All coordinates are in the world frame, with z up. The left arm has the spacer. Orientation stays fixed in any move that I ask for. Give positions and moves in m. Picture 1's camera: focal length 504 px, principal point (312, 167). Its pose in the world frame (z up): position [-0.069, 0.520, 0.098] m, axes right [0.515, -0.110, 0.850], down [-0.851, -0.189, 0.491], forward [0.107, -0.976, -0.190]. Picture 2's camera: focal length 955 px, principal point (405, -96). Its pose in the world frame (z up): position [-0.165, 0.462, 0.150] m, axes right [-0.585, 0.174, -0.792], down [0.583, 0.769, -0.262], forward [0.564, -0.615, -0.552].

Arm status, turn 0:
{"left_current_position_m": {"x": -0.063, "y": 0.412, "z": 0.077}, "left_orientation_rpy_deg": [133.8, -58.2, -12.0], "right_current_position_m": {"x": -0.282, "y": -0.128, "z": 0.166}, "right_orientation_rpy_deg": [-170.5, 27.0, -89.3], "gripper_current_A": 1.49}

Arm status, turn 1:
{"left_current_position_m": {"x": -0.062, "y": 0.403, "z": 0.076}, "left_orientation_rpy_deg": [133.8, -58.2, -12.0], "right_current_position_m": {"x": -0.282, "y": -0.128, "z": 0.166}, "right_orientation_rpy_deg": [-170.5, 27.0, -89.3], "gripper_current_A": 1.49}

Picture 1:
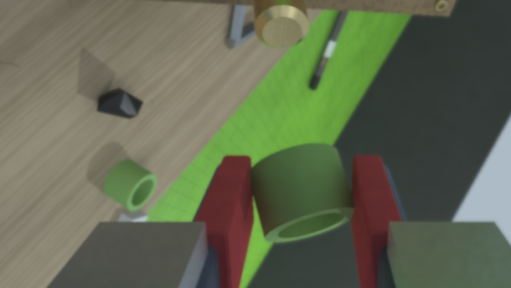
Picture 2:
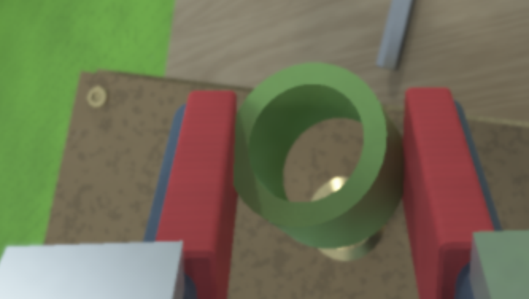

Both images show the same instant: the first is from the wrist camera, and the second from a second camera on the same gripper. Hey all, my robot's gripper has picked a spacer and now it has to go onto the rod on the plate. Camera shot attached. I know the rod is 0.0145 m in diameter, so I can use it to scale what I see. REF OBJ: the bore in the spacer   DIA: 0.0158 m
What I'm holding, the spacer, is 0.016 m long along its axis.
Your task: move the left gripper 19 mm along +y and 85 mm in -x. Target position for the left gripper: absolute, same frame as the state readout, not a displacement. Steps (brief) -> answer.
Now at {"x": -0.062, "y": 0.403, "z": 0.076}
Move by {"x": -0.085, "y": 0.019, "z": 0.000}
x: -0.062 - 0.085 = -0.147
y: 0.403 + 0.019 = 0.422
z: 0.076 + 0.000 = 0.076
So: {"x": -0.147, "y": 0.422, "z": 0.076}

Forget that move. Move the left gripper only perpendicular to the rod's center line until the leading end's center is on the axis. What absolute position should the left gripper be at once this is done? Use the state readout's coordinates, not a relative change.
{"x": -0.059, "y": 0.410, "z": 0.075}
